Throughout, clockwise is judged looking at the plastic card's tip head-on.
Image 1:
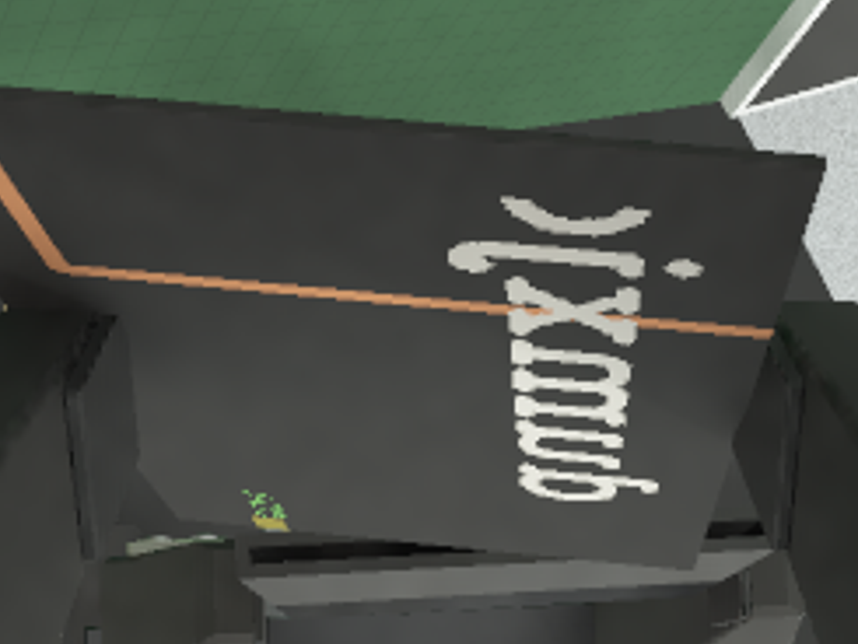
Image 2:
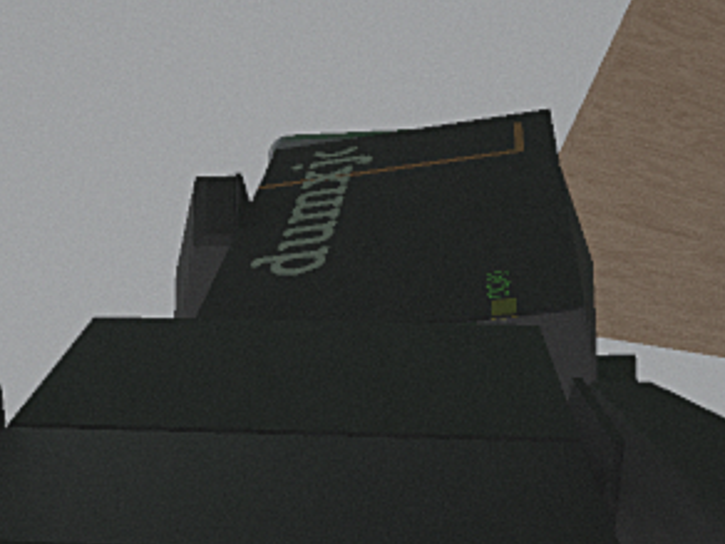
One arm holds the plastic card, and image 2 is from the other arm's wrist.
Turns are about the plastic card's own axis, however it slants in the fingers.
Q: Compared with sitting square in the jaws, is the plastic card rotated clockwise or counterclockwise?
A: Counterclockwise
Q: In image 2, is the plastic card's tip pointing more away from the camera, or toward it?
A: Toward
